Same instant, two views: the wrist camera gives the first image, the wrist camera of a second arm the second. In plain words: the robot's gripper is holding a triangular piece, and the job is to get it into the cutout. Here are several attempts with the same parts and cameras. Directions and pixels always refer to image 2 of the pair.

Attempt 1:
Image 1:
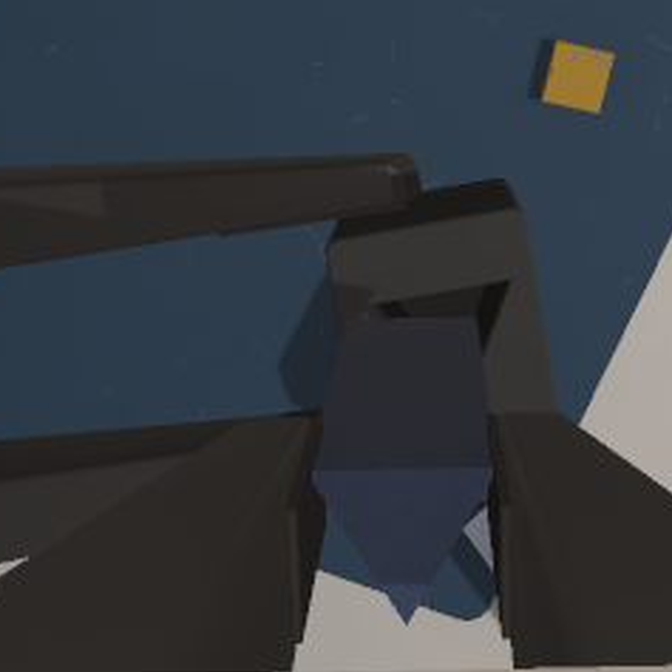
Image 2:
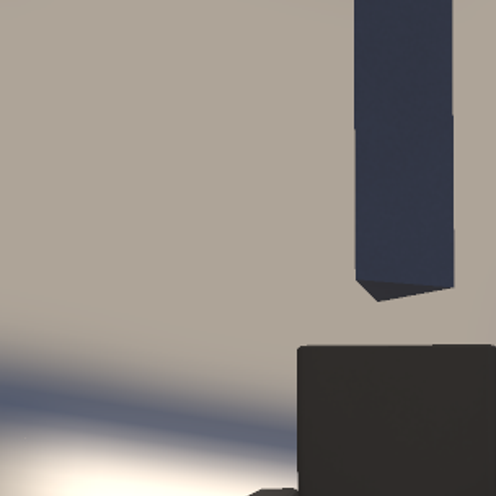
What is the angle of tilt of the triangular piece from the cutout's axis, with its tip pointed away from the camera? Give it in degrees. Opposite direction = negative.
0
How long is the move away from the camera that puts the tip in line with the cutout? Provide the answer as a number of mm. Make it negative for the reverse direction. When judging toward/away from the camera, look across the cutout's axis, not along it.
4
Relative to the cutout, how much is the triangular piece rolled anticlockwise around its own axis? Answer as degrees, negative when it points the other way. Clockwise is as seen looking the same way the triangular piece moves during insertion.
-9
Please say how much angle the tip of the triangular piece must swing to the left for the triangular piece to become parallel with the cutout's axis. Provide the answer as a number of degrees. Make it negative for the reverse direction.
0
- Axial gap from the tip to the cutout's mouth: 10 mm

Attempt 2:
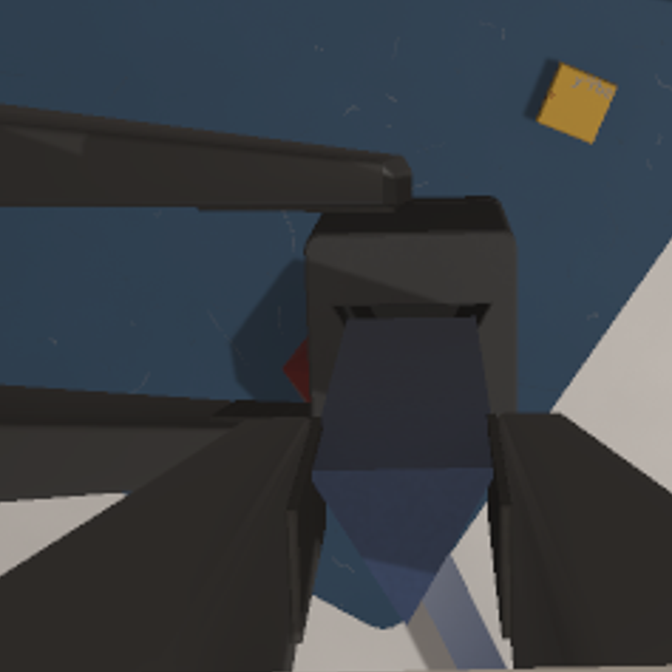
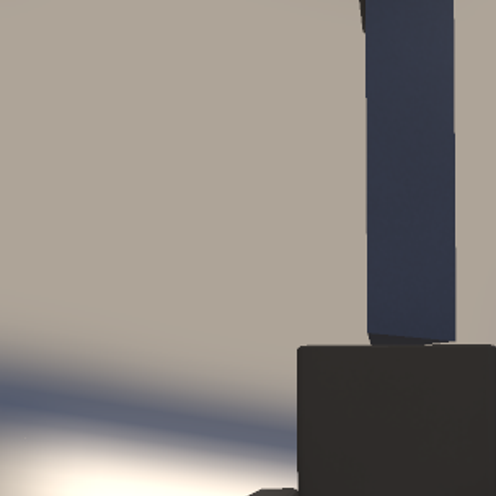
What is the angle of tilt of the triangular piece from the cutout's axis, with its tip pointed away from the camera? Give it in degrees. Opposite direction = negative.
0
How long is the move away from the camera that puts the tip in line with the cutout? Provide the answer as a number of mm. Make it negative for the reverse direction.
0
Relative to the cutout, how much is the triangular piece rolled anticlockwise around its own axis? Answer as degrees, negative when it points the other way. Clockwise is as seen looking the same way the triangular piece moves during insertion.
0
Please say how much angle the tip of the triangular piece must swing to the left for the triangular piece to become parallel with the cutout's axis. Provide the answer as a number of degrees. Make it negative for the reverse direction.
0
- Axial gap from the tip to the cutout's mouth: 3 mm

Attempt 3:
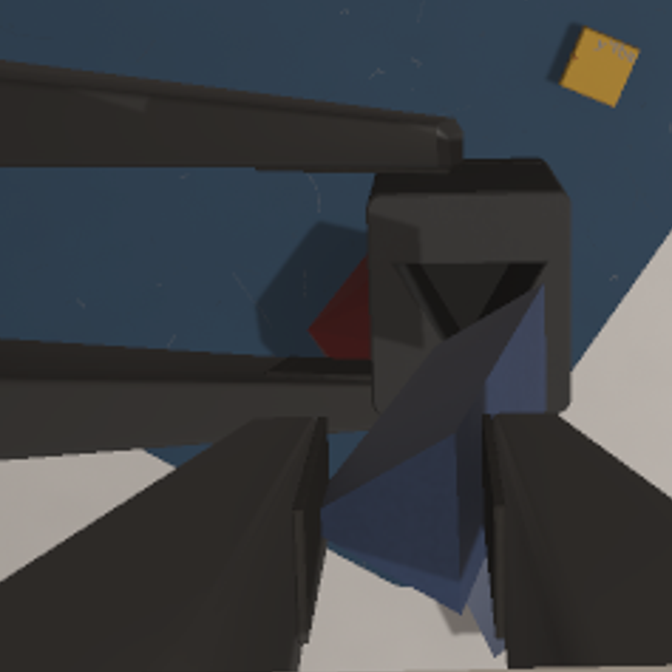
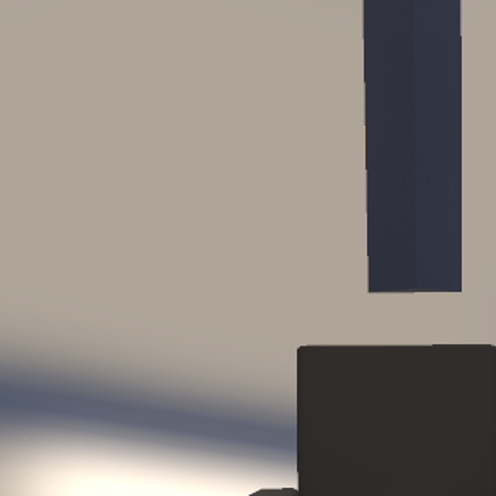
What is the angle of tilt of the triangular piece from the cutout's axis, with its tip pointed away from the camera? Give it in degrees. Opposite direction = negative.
10
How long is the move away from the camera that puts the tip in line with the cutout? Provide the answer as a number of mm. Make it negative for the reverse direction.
-5
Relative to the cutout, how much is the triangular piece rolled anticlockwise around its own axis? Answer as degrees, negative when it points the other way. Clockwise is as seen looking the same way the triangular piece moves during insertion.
31
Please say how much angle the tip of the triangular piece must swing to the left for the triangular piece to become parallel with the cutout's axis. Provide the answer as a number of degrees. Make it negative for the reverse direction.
0
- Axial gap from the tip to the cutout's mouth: 12 mm

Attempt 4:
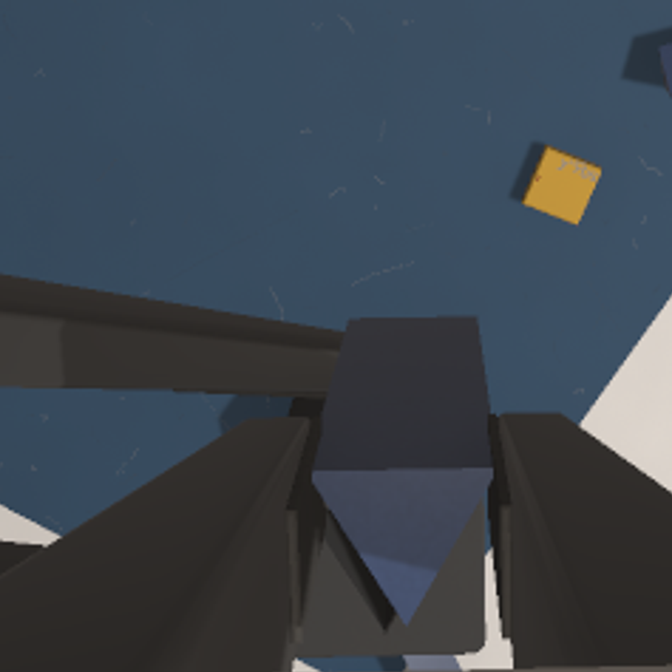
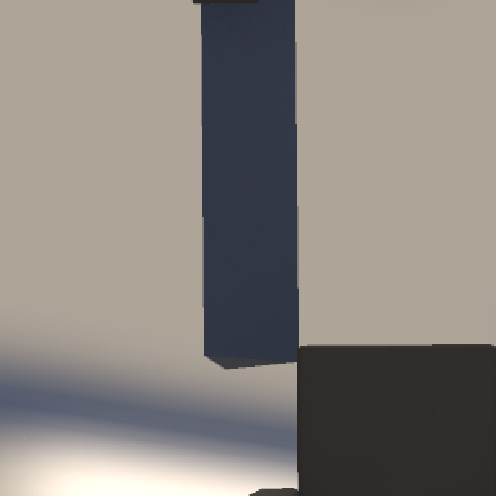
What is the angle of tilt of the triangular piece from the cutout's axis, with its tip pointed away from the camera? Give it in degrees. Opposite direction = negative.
0
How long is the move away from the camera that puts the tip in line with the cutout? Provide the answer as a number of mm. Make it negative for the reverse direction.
-8
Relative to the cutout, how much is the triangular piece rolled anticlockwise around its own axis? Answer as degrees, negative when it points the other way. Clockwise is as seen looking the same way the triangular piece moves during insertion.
0
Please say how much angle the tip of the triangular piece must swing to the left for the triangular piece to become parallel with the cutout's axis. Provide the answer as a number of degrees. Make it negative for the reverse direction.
0
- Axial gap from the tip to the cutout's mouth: 0 mm

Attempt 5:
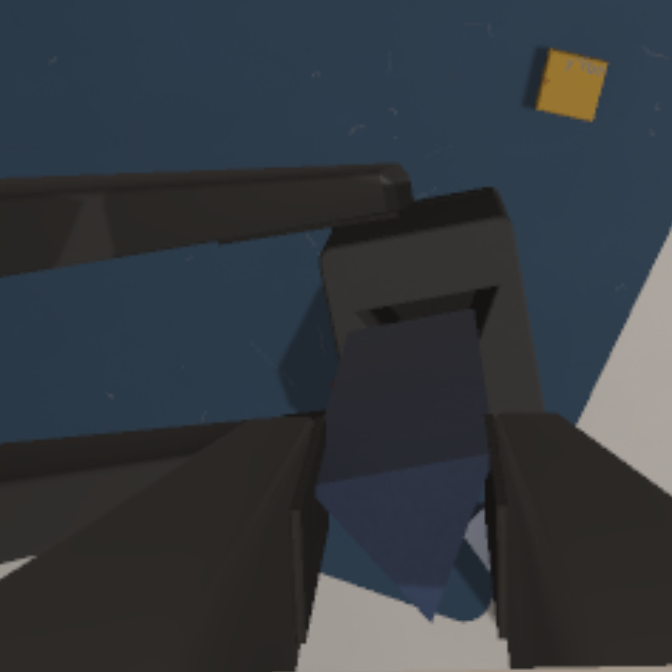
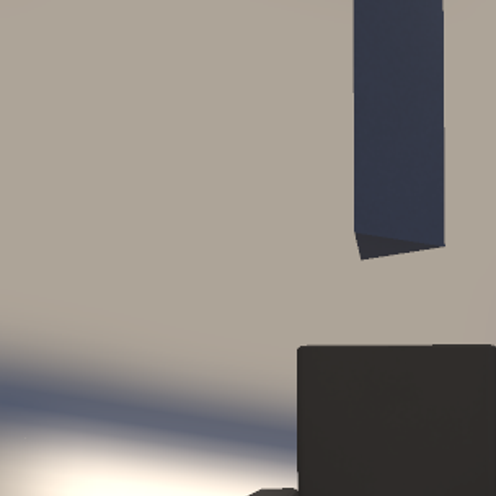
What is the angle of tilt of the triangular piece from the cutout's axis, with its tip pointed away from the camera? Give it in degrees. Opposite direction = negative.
0
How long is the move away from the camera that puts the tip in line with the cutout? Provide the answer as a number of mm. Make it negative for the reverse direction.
2
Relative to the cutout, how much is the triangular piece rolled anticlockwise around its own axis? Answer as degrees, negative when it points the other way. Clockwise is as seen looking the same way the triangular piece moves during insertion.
0
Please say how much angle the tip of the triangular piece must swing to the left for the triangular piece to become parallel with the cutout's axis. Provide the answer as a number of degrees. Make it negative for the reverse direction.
0
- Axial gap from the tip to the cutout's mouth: 18 mm

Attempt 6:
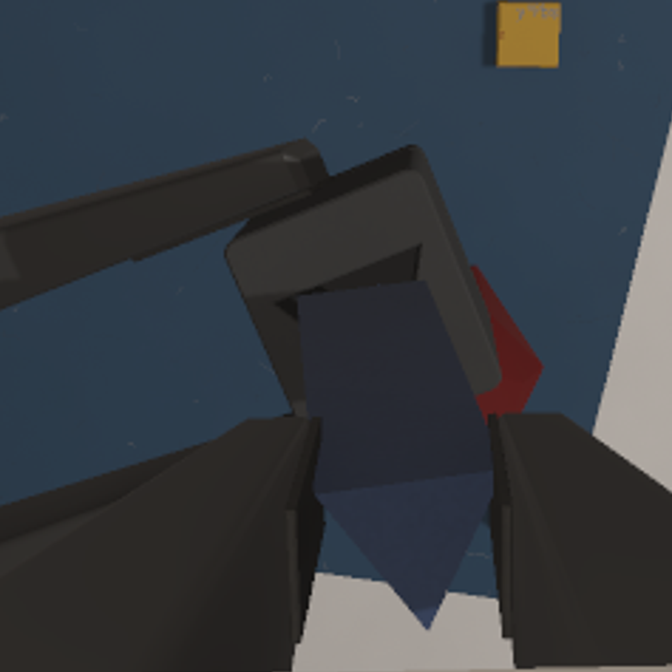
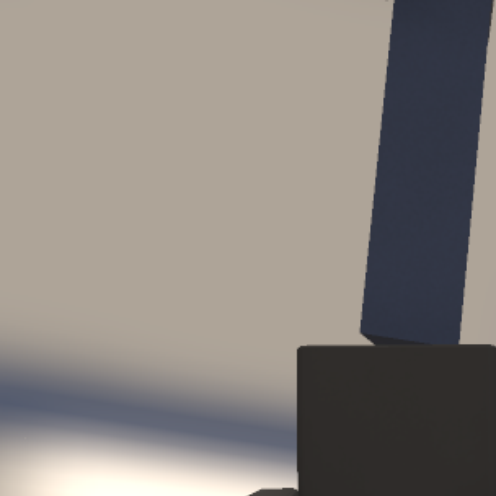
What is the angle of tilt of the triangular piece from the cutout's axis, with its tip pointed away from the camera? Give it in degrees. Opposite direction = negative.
-4
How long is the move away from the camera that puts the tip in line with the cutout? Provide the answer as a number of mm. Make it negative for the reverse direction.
0
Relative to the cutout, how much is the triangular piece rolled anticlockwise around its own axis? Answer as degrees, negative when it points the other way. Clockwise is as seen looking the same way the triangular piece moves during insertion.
-16
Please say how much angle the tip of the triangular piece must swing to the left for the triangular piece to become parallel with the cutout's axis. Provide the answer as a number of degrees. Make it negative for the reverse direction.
-6
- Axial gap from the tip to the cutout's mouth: 2 mm
